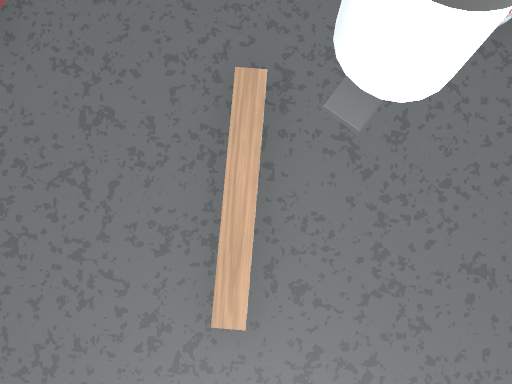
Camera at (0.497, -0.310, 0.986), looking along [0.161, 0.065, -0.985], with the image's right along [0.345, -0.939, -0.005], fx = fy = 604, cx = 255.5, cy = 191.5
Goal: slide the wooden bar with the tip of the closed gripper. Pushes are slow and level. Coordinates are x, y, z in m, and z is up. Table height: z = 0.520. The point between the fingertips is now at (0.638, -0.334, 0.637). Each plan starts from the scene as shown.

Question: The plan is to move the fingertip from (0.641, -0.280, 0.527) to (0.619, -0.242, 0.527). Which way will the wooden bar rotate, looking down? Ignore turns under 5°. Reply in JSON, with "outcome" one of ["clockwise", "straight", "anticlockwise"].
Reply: {"outcome": "anticlockwise"}

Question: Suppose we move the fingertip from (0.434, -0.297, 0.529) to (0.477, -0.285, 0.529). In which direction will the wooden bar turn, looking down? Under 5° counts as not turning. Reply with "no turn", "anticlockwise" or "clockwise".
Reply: no turn

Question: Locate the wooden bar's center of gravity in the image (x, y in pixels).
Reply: (240, 195)
